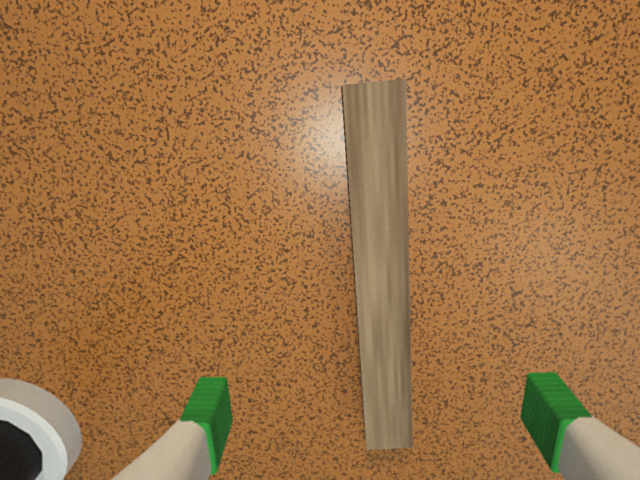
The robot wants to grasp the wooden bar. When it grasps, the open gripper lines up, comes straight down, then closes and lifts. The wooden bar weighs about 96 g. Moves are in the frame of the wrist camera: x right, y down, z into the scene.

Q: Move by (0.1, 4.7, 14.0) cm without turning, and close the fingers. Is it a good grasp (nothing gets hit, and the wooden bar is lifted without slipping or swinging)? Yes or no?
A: Yes
